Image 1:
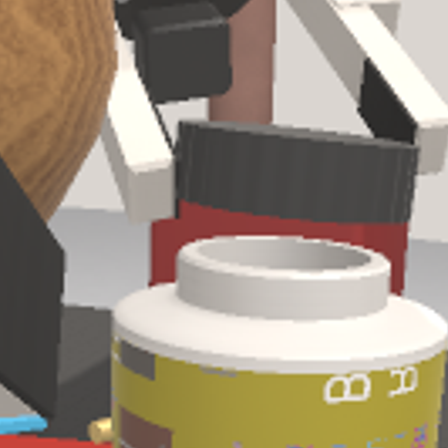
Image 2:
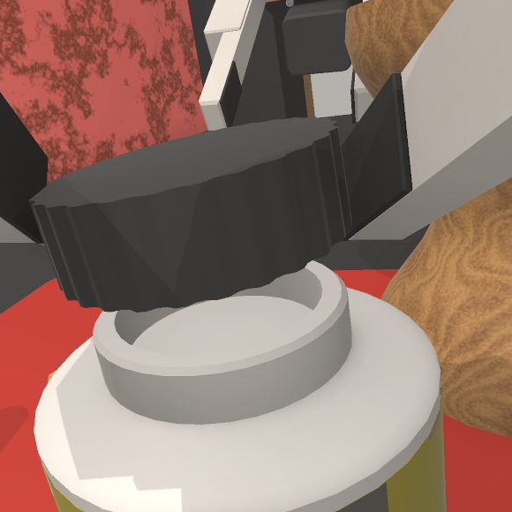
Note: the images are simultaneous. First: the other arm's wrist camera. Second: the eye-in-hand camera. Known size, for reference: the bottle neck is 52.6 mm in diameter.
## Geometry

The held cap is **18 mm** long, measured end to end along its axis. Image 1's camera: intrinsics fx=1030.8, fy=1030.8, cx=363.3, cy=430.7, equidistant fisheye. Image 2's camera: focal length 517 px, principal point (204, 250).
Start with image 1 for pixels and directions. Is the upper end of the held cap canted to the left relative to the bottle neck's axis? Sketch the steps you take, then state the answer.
Lower end at (291, 204)
10 mm back along its center line: (295, 163)
If it were straight, that would be at (293, 163)
The difference has a component of 2.0 px to the right
At about 4.15 px/mm, that's 2.0 / 4.15 = 0.5 mm
Its upper end leans asin(0.5 / 10) = 3° that way, so its lower end points to the left
Answer: No
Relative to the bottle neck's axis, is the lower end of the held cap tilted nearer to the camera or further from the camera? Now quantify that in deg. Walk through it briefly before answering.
If it were straight, the held cap would be seen about 83° from end-on
It's seen about 84° from end-on
Its upper end leans 84 - 83 = 1° further from the camera, so its lower end points nearer to the camera
Answer: 1° nearer
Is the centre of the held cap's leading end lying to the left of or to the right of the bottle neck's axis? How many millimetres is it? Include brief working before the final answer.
Lower end at (291, 204), bottle neck at (284, 253)
Gap along the axis ≈ 12.4 mm
Pushed straight on, it lands at (288, 254)
Its miss has a component of 3.6 px to the right
Scale that way ≈ 4.07 px/mm
Offset = 3.6 / 4.07 = 0.9 mm
Answer: 0.9 mm right
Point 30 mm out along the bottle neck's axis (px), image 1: (292, 131)
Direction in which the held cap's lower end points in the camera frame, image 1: [-0.12, 0.94, 0.32]
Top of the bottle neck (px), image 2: (216, 298)
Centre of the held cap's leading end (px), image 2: (203, 241)
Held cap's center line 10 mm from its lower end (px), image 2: (191, 194)
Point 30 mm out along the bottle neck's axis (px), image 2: (189, 155)
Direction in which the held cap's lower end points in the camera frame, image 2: [0.23, 0.92, 0.32]
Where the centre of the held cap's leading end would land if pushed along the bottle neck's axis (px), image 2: (213, 296)
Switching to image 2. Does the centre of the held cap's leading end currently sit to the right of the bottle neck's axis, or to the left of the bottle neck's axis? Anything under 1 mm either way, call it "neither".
neither
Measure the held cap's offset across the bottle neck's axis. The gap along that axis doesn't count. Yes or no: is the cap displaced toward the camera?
No
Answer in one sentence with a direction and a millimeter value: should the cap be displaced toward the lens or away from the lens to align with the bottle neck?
It should be displaced 1.3 mm toward the lens.
